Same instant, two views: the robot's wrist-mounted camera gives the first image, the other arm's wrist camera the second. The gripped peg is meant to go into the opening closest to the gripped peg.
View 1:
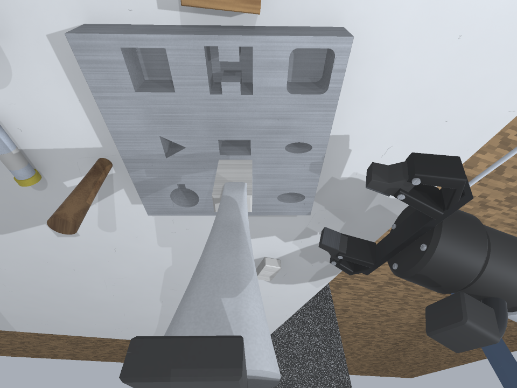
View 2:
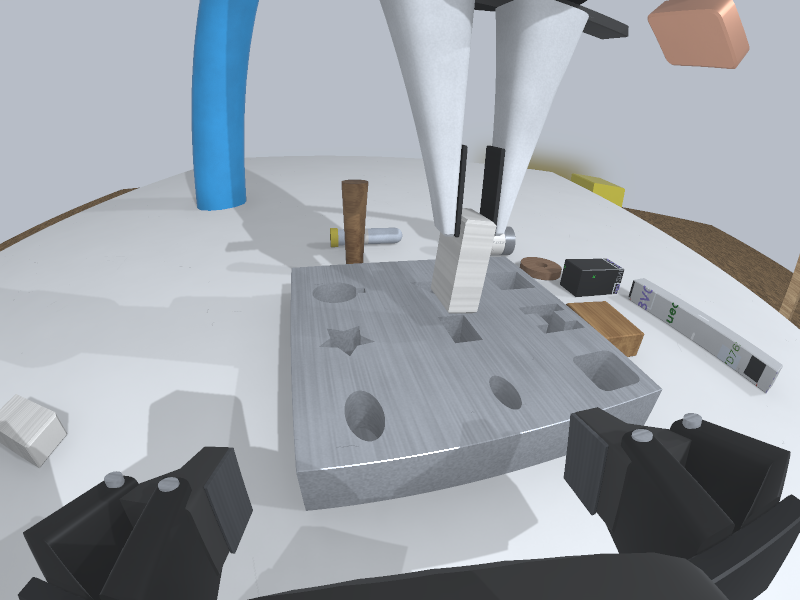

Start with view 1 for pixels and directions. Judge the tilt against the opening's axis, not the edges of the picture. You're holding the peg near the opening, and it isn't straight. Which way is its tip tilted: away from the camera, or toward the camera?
away
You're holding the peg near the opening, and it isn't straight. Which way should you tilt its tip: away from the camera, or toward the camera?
toward
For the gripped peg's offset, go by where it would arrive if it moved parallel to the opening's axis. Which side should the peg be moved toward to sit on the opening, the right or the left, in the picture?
left
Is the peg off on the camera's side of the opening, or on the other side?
the other side
